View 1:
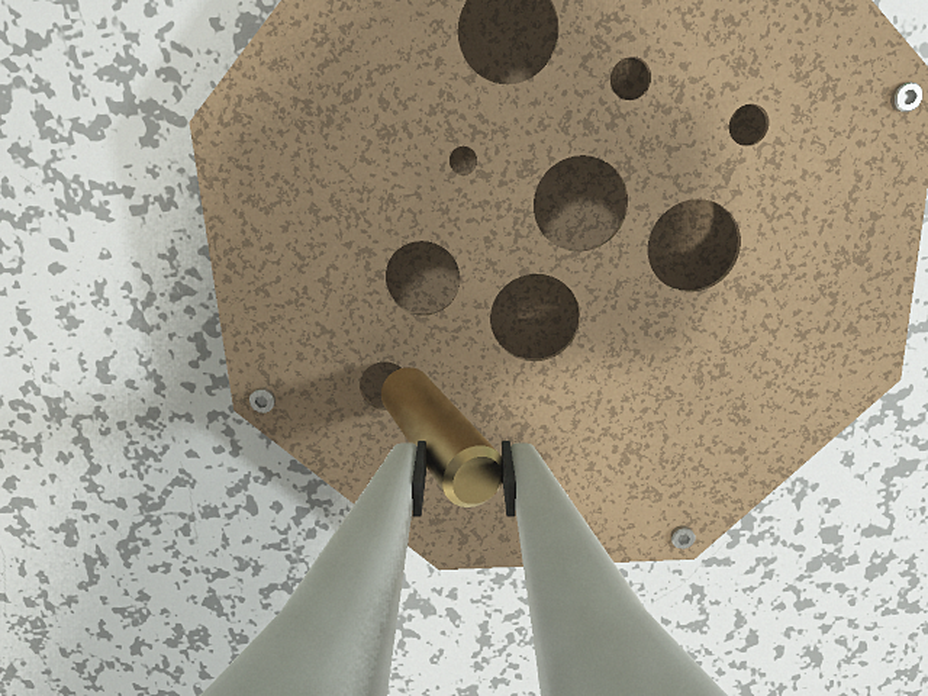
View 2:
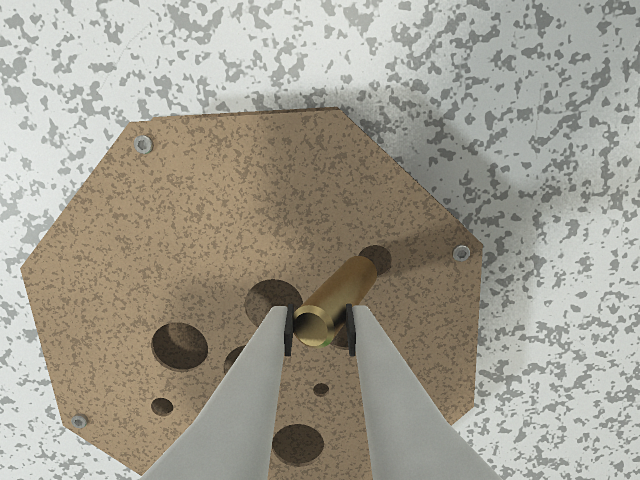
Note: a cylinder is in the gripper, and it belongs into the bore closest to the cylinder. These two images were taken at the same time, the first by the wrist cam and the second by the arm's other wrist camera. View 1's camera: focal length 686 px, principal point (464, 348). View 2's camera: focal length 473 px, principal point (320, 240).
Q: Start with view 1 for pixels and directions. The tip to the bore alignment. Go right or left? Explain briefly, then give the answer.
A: Tip at (404, 389), bore at (385, 386)
Gap along the axis ≈ 5.6 mm
Pushed straight in, it lands at (406, 381)
Its miss has a component of 19.1 px right
Scale that way ≈ 4.29 px/mm
Offset = 19.1 / 4.29 = 4.5 mm
Answer: Left

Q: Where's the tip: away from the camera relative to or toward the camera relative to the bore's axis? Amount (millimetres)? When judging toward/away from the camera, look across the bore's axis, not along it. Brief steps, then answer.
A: View 1: tip at (404, 389), bore at (385, 386)
View 2: tip at (360, 271), bore at (374, 261)
Let g be the gap along the axis, d the offset away from view 1's camera, and s the offset to the right in view 1
s ≈ 4.4 mm
In view 1 it looks -0.6 mm out along the axis: 0.35 g + 0.93 d - 0.04 s = -0.6
In view 2 it looks 1.7 mm out along the axis: 0.37 g - 0.77 d - 0.52 s = 1.7
Solving: g = 5.5 mm, d = -2.5 mm
Answer: 2.5 mm toward

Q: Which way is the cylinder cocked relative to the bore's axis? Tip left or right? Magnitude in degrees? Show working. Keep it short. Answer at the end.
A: Tip at (404, 389)
30 mm back along its center line: (449, 445)
If it were straight, that would be at (390, 445)
The difference has a component of 57.0 px right
At about 5.39 px/mm, that's 57.0 / 5.39 = 10.6 mm
Its back end leans asin(10.6 / 30) = 21° that way, so its tip points left
Answer: 21 deg left
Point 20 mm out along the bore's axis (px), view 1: (374, 418)
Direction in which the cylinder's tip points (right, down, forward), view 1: [-0.36, -0.30, 0.89]
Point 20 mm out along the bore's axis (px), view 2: (381, 285)
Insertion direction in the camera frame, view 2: [0.00, -0.31, 0.95]
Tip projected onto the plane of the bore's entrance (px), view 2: (359, 265)

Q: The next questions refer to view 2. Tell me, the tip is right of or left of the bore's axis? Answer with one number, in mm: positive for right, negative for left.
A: -5.1

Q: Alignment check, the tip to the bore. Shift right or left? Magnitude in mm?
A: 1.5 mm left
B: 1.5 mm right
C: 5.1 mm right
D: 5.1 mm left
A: C
